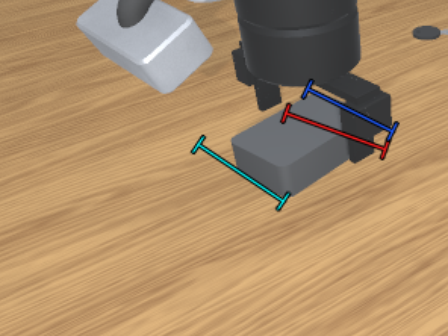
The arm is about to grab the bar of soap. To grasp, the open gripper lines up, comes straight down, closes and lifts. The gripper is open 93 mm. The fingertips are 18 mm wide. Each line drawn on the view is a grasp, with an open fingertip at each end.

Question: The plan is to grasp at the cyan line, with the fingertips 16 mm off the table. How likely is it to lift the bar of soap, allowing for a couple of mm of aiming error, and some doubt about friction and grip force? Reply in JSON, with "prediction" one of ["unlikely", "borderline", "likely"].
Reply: {"prediction": "unlikely"}
